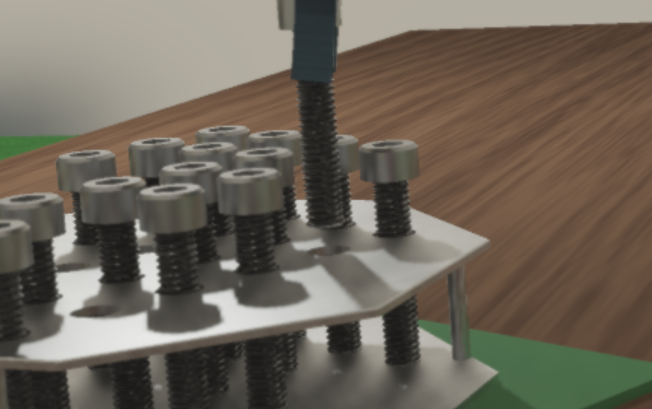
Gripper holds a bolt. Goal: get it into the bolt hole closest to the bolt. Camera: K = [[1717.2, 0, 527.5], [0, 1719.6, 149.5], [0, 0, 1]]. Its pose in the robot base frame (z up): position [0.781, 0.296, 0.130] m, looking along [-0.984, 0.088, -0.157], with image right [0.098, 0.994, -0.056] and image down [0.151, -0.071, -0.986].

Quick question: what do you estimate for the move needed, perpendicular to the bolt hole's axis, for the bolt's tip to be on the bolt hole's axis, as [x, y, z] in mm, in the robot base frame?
[0.0, 0.1, 0.0]

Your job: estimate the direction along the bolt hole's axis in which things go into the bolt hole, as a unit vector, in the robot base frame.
[0.00, 0.00, -1.00]

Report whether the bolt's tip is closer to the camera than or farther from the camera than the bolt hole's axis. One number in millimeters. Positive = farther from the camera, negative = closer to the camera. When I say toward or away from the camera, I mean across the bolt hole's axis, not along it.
0

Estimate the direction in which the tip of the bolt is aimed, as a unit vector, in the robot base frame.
[0.00, 0.00, -1.00]

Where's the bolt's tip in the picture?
(325, 224)

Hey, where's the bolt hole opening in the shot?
(328, 250)

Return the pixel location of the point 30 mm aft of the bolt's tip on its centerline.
(316, 106)

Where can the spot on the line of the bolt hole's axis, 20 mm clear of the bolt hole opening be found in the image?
(322, 172)

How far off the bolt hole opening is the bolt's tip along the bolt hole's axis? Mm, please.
7 mm

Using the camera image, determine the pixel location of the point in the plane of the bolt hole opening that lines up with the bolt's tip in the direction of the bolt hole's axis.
(327, 250)
